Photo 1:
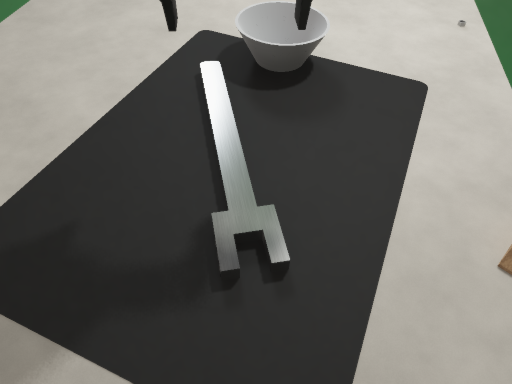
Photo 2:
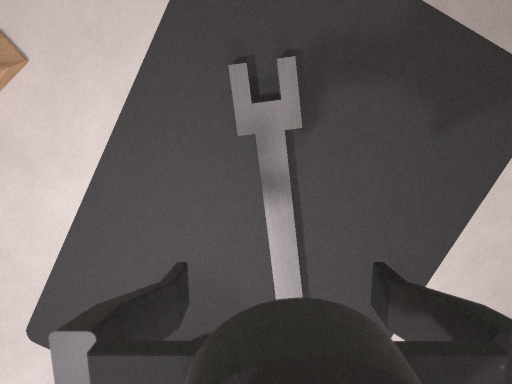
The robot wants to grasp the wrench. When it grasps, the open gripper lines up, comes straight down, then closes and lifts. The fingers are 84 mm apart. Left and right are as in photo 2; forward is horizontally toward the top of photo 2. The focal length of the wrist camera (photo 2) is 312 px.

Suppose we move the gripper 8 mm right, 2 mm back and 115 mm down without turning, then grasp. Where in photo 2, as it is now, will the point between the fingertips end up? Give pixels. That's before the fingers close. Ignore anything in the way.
(280, 221)

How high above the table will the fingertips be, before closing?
19 mm

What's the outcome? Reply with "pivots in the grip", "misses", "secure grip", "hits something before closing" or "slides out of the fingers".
misses

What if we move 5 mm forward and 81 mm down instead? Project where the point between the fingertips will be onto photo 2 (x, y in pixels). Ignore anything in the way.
(272, 224)

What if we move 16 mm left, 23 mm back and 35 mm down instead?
(248, 293)
